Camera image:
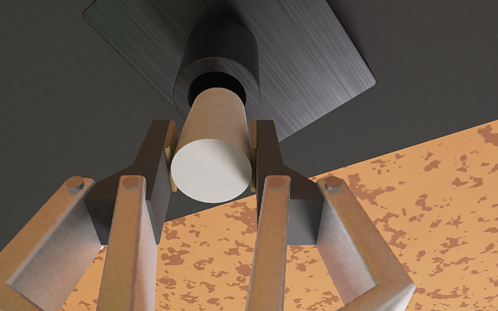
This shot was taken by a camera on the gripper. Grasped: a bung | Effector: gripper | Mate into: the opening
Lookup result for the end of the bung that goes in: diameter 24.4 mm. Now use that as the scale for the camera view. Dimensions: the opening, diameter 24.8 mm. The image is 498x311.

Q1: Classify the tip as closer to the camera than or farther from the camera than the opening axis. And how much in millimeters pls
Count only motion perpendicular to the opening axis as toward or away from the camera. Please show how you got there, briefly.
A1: Tip at [218, 111], opening at [216, 98]
Gap along the axis ≈ 10.7 mm
Pushed straight in, it lands at [219, 97]
Its miss has a component of 0.8 px closer to the camera
Scale that way ≈ 2.07 px/mm
Offset = 0.8 / 2.07 = 0.4 mm
=> Closer, 0.4 mm
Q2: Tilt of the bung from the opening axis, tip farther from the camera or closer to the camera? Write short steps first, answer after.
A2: Tip at [218, 111]
30 mm back along its center line: [213, 154]
If it were straight, that would be at [213, 157]
The difference has a component of 3.2 px closer to the camera
At about 2.3 px/mm, that's 3.2 / 2.3 = 1.4 mm
Its tail end leans asin(1.4 / 30) = 3° that way, so its tip points farther from the camera
=> Farther
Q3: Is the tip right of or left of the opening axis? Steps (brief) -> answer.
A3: Tip at [218, 111], opening at [216, 98]
Gap along the axis ≈ 10.7 mm
Pushed straight in, it lands at [219, 97]
Its miss has a component of 3.0 px right
Scale that way ≈ 2.38 px/mm
Offset = 3.0 / 2.38 = 1.3 mm
=> Right
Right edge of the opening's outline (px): [245, 101]
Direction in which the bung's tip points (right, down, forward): [-0.01, -0.58, 0.82]
